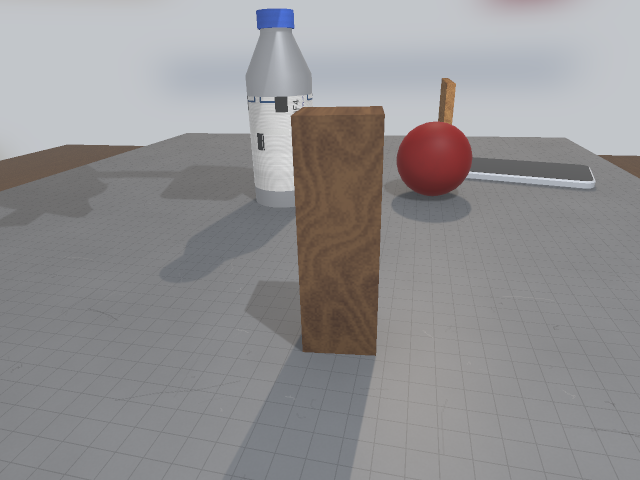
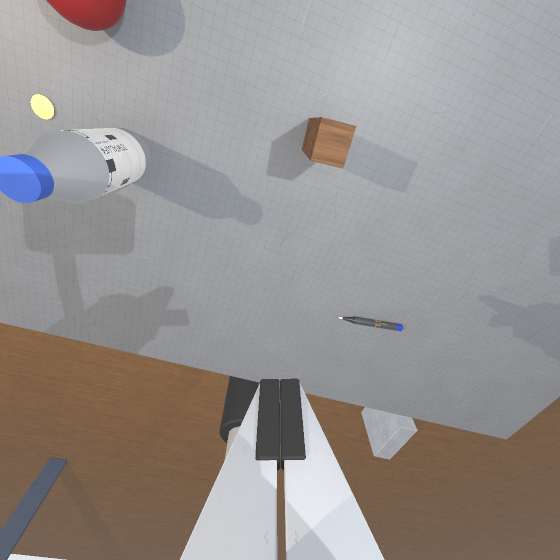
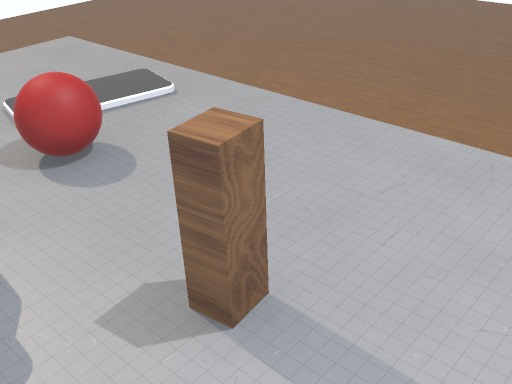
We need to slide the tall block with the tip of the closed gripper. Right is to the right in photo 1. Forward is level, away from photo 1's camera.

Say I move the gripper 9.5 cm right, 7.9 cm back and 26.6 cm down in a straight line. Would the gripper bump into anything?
Yes.
